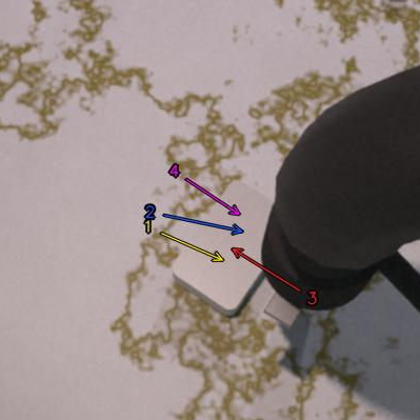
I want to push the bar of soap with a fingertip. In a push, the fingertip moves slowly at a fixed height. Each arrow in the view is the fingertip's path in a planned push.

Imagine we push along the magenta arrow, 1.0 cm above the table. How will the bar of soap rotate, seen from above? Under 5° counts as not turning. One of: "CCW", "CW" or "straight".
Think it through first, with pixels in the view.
The push goes from (186, 179) to (239, 214).
In the view, it goes mostly right.
The center of mass is at (232, 247).
The push's line passes above the center of mass.
Pushing right, above the center of mass, turns it clockwise.
Answer: CW
